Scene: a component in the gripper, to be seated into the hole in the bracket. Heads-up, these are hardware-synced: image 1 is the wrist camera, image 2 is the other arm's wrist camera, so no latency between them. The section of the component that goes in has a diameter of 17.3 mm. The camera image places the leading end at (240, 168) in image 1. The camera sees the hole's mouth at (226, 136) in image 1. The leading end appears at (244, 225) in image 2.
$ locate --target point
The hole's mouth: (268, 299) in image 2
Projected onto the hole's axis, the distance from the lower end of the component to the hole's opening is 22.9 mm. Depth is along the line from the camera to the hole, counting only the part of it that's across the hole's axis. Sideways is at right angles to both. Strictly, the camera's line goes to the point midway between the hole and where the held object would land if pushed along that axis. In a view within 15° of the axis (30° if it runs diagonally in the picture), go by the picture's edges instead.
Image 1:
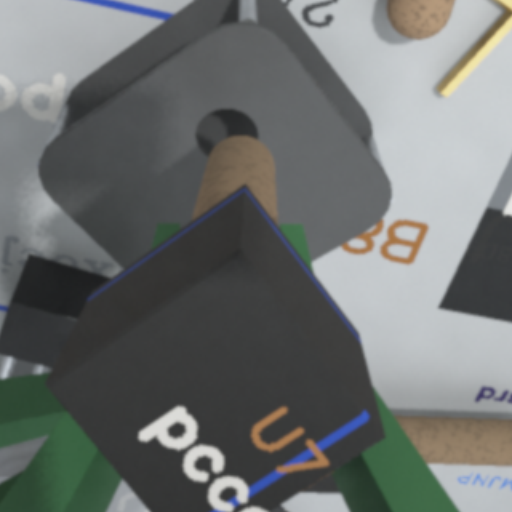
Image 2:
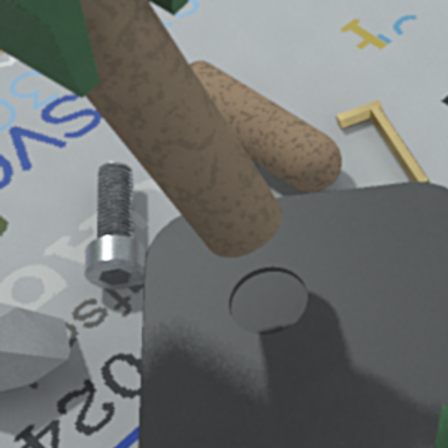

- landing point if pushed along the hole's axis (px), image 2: (262, 279)
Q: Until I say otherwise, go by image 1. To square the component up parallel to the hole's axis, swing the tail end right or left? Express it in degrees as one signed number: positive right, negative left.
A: 2
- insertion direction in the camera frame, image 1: [0.00, -0.43, 0.90]
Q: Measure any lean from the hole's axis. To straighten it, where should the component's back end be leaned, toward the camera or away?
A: It should be leaned away from the camera.
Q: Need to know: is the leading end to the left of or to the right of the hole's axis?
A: right
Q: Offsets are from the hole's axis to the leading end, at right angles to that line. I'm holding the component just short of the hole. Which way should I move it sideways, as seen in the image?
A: Left.
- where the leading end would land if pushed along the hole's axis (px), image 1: (240, 123)
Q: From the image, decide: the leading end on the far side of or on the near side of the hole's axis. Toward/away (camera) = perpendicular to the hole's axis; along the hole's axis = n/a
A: near side
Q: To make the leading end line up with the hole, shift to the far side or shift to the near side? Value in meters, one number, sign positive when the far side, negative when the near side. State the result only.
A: 0.0043
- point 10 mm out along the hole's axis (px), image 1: (226, 155)
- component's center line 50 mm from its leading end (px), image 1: (232, 245)
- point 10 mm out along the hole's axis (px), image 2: (261, 278)
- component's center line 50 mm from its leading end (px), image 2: (104, 32)
